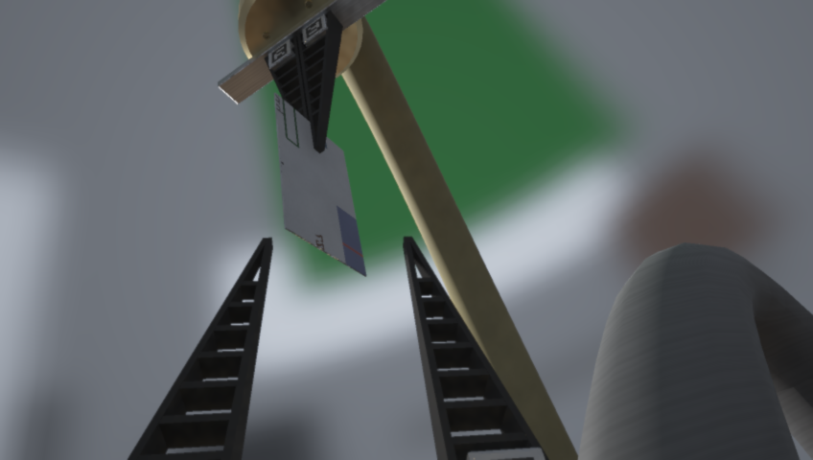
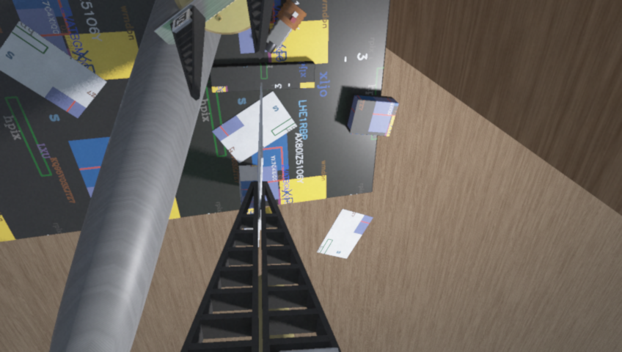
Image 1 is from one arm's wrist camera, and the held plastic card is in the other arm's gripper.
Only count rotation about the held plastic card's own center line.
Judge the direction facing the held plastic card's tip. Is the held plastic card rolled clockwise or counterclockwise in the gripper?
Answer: counterclockwise
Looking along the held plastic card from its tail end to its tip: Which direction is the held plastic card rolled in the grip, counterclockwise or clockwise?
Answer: clockwise
